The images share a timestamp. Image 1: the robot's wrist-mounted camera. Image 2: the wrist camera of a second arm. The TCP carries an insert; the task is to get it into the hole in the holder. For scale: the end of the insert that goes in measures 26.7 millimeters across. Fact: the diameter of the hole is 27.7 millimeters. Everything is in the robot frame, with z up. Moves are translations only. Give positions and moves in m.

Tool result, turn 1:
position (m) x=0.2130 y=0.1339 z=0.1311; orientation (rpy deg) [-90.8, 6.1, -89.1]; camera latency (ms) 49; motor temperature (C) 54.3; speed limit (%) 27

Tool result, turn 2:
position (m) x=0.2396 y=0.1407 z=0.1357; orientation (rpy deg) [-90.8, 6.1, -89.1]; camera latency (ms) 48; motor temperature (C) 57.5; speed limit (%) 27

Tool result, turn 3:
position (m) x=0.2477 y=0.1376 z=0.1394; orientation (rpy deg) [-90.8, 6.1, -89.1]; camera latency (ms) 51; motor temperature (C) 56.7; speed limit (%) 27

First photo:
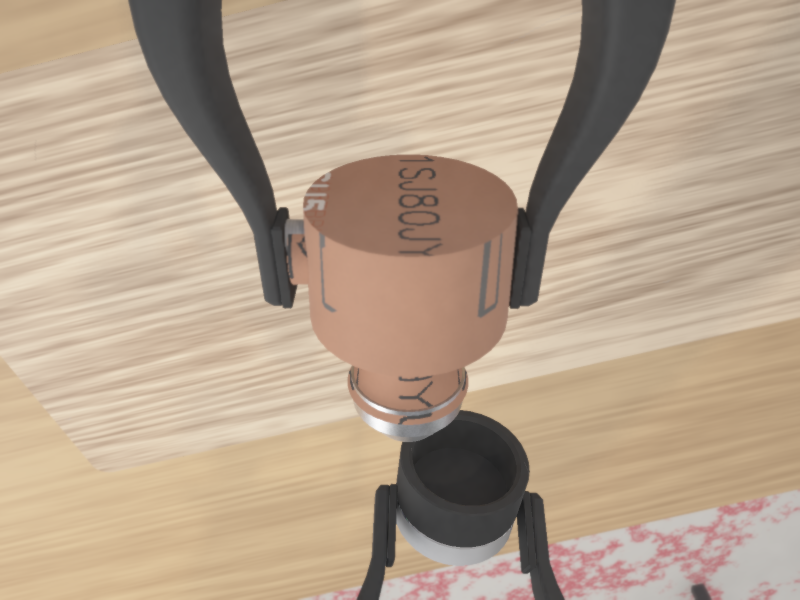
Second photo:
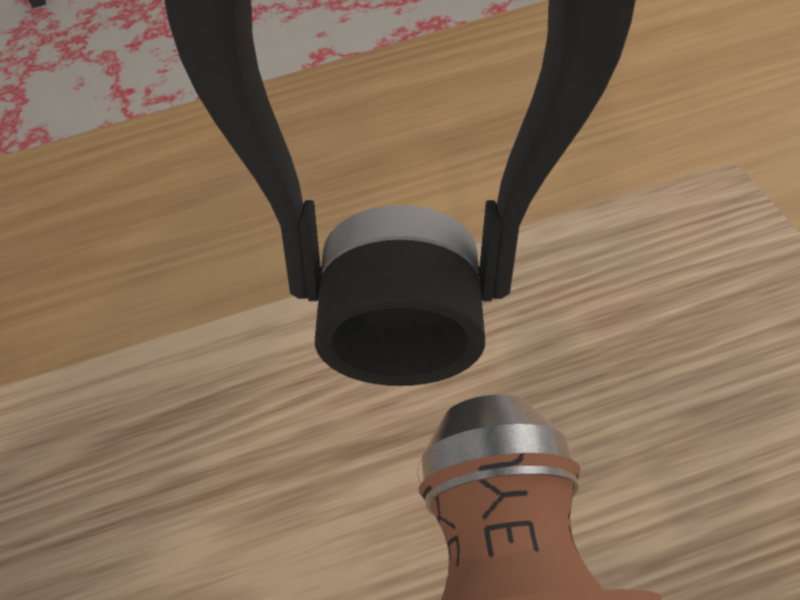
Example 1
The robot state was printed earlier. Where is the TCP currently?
x=0.2477 y=0.1376 z=0.1394

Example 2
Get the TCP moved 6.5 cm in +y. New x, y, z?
x=0.2477 y=0.2026 z=0.1394
